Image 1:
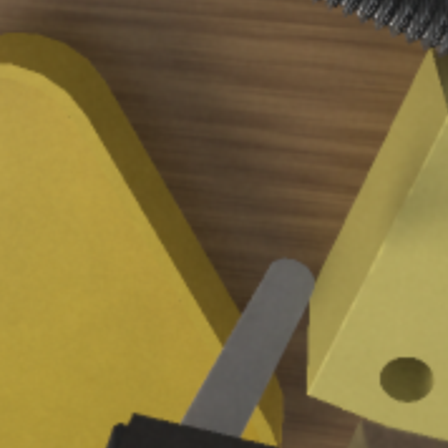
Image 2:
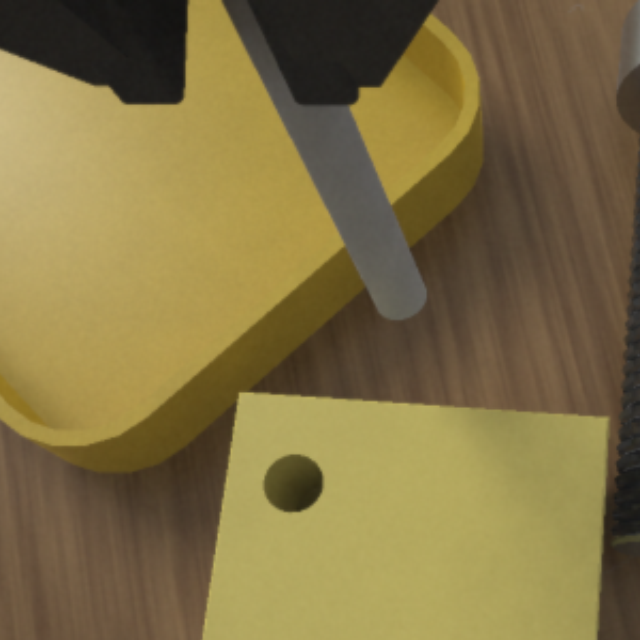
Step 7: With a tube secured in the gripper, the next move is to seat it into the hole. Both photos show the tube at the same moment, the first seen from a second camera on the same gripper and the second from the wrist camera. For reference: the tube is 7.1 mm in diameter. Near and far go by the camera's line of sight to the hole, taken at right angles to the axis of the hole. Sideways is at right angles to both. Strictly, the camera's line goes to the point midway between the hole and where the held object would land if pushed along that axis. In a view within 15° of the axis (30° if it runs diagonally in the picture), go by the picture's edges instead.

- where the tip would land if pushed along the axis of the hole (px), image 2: (409, 324)
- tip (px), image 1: (291, 279)
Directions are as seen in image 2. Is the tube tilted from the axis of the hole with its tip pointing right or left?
right
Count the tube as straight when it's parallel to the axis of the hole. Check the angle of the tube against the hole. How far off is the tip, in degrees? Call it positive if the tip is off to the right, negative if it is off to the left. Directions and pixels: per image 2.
+2.5°
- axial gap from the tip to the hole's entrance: 8.3 mm
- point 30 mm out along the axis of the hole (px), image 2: (224, 412)
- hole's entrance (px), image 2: (293, 483)
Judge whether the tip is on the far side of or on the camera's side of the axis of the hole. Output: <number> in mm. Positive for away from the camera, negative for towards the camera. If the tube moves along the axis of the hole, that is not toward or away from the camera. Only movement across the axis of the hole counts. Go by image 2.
13.1
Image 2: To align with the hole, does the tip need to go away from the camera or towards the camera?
towards
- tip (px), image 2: (401, 298)
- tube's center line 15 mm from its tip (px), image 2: (364, 218)
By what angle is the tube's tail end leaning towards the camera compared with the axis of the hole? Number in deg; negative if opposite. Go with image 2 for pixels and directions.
-16.9
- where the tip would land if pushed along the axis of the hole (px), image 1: (293, 250)
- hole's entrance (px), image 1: (406, 379)
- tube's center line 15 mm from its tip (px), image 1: (256, 344)
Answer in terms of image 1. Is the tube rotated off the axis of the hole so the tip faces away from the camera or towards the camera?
towards
